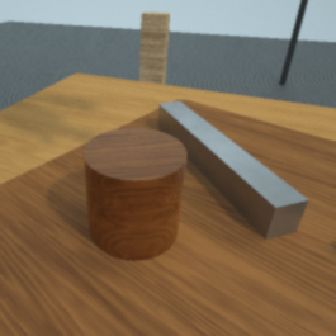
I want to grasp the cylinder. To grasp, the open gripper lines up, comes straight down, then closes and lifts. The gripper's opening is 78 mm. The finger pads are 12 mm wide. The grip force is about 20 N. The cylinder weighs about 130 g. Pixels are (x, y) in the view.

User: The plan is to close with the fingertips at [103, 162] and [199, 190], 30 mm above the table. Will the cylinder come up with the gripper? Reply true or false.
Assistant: false
